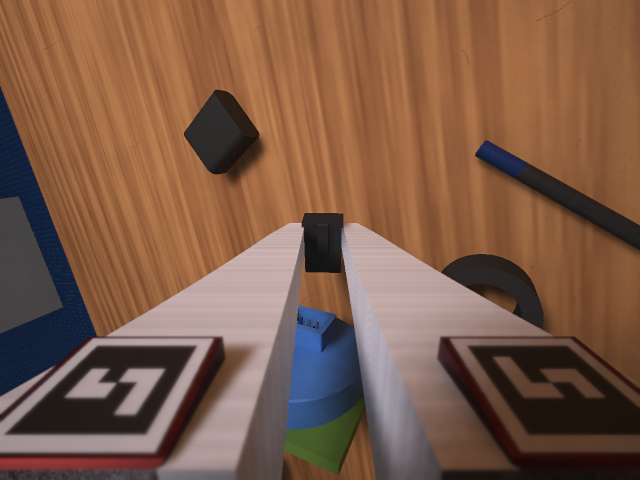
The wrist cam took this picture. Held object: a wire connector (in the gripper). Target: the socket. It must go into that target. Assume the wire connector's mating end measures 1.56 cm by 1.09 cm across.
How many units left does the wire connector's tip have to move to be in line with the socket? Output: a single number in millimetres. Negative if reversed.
7.4
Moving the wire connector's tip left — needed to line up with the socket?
yes
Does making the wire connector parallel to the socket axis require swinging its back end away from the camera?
yes
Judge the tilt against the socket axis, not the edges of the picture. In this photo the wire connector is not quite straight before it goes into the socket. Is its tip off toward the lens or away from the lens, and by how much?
Away from the lens, 7.4°
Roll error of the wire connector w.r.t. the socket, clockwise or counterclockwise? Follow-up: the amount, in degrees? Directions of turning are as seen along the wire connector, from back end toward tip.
21.1° counterclockwise
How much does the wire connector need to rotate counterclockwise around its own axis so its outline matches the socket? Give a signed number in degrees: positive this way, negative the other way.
-21.1
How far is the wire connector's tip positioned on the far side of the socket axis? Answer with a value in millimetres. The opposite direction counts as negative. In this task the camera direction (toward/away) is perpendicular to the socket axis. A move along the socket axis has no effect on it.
4.9
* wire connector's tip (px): (323, 266)
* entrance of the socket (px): (307, 318)
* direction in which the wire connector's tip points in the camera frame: [0.01, 0.90, 0.44]
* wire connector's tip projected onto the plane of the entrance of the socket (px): (323, 312)
